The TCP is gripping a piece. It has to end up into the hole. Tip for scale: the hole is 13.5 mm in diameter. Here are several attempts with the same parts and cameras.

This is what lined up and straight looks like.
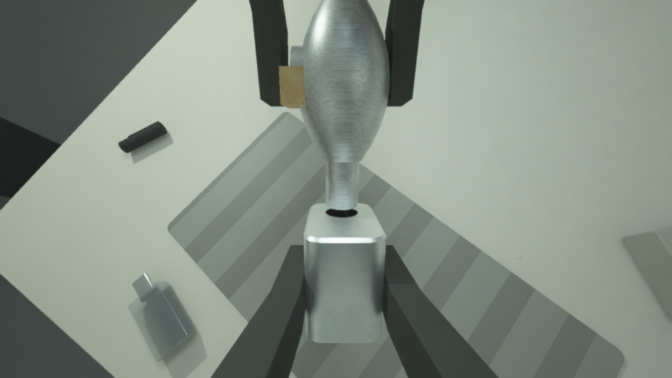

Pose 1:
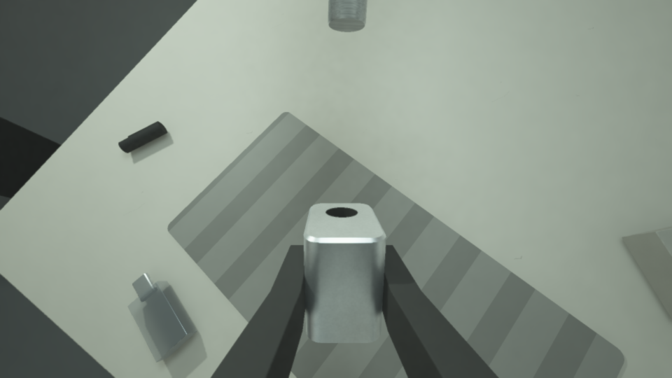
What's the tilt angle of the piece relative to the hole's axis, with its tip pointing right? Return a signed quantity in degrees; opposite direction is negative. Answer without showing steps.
-2
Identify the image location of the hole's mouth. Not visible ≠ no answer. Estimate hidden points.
(341, 212)

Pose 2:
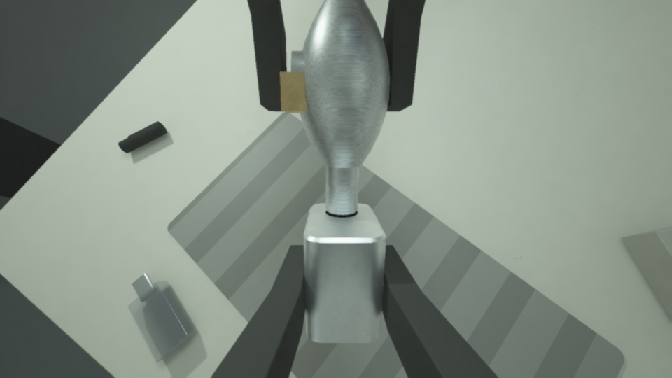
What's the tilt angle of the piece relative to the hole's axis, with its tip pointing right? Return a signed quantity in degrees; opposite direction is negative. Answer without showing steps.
0
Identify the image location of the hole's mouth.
(341, 212)

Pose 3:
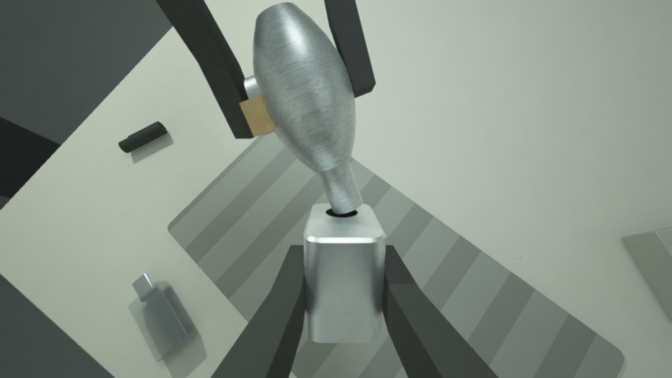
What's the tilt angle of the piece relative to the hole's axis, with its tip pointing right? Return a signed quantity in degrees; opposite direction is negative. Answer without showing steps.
20
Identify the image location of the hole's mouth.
(341, 212)

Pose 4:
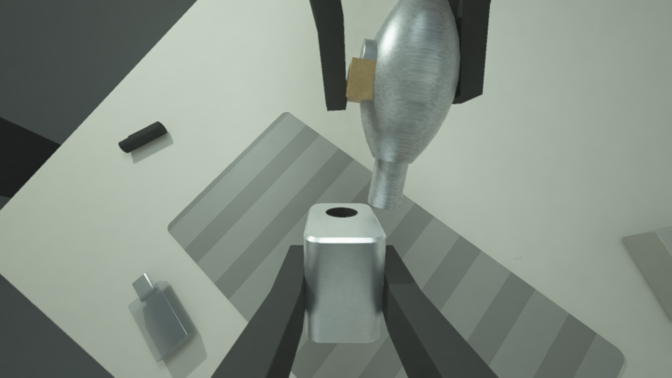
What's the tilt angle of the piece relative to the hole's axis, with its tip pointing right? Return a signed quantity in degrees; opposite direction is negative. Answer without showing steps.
-8
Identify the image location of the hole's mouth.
(341, 212)

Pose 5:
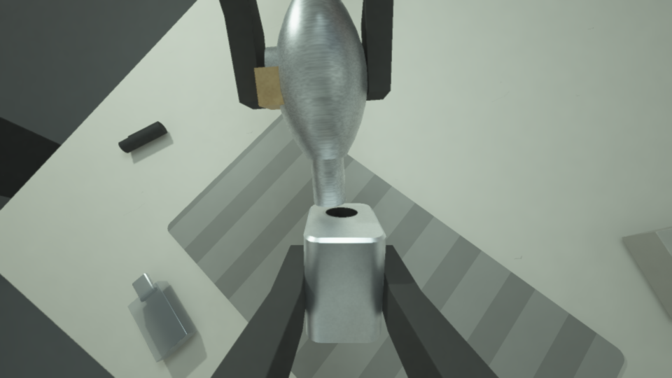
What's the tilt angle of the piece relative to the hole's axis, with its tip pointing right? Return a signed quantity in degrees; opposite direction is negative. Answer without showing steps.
4
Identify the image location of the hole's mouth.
(341, 212)

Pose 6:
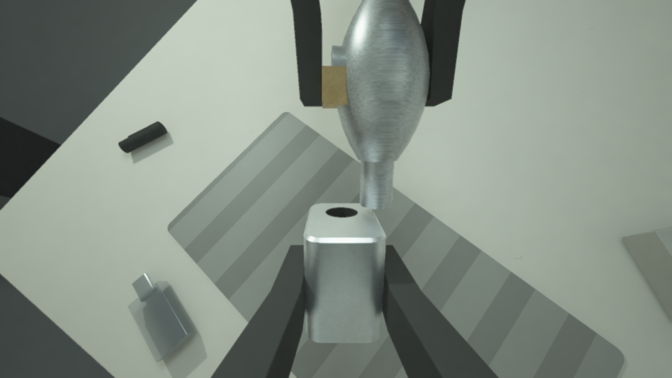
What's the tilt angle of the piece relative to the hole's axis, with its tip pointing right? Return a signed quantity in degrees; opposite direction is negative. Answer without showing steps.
0
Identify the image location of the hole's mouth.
(341, 212)

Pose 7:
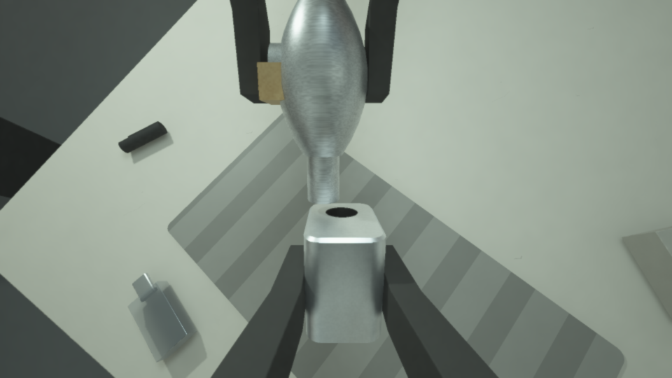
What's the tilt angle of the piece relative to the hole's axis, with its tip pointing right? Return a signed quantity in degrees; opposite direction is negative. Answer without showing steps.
0
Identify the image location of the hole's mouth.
(341, 212)
